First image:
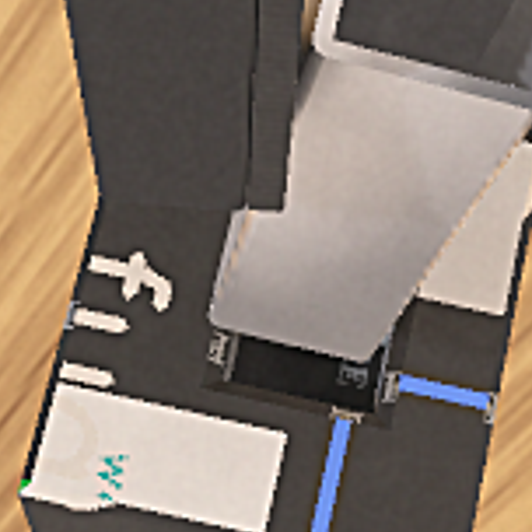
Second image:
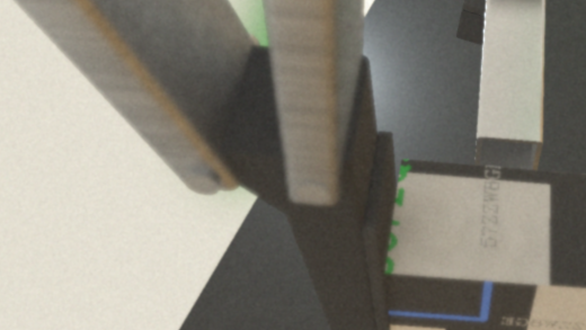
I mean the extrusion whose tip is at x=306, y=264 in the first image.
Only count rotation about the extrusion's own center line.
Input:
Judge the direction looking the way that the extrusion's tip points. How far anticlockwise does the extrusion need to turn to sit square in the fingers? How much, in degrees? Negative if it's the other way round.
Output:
+8

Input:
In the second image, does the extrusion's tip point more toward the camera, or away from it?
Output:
toward

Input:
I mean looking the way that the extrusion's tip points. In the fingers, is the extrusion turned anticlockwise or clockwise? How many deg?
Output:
8° clockwise
